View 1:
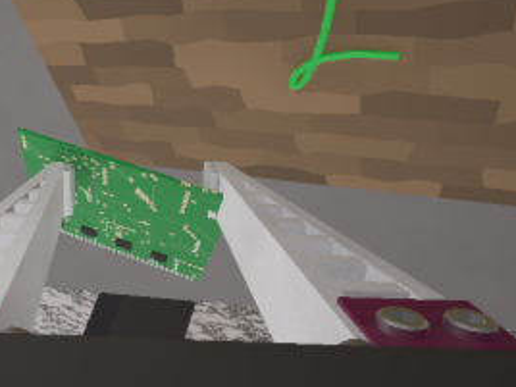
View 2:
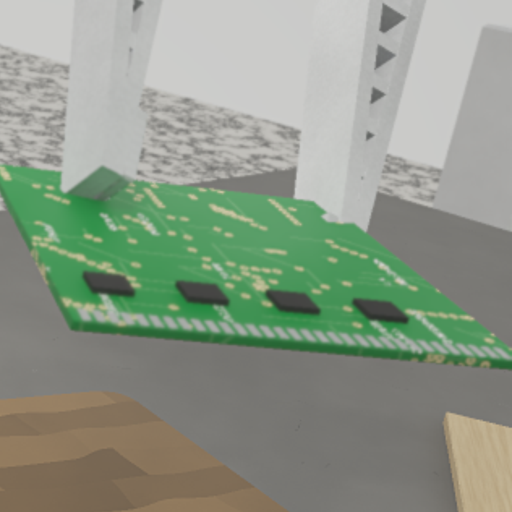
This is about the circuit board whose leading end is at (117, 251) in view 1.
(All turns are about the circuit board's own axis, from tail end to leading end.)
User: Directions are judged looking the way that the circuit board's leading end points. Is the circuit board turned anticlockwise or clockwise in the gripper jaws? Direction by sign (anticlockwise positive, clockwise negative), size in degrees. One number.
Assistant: -19.9
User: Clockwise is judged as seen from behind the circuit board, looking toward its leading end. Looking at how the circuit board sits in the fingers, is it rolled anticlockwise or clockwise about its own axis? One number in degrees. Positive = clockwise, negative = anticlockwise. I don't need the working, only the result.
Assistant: 19.9
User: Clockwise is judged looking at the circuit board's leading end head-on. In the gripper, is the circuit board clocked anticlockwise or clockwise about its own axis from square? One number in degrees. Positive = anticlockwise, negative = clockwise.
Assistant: 19.9
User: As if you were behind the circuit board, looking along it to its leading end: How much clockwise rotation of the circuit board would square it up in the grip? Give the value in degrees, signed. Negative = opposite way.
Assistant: -19.9
